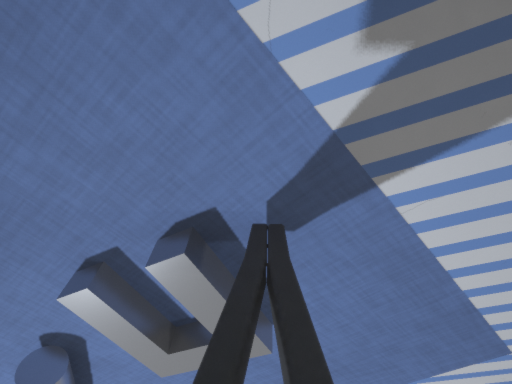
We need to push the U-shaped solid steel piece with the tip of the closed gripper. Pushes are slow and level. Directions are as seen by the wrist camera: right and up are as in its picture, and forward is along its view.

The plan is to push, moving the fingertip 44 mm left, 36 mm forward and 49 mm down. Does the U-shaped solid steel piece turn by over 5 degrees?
No.

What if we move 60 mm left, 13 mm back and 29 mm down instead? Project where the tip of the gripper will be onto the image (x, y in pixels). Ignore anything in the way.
[137, 307]
